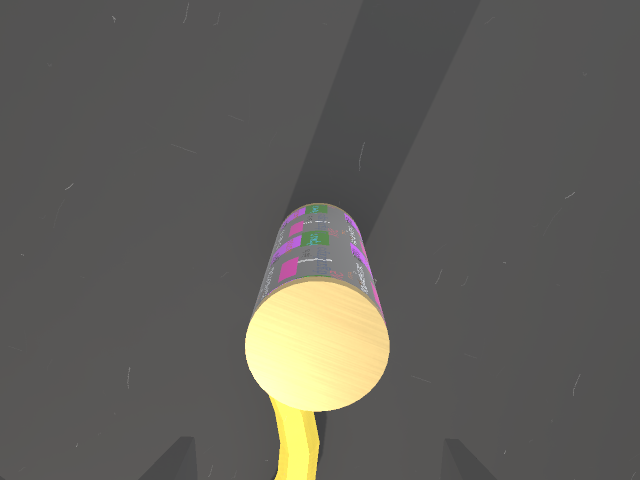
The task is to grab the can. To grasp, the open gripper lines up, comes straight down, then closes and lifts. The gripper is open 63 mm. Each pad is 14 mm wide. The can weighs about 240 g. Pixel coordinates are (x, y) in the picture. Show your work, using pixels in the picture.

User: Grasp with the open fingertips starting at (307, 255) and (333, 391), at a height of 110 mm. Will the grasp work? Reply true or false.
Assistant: Way in: clear.
The fingers overlap it by 24 mm from their tips.
Width at the pads: 52 mm
Once gripped, the pads press on it head-on.
Weight: about 240 g
Center of mass: (318, 283), 1 mm horizontally from the middle of where it's gripped
The pads can hold that.
Answer: true
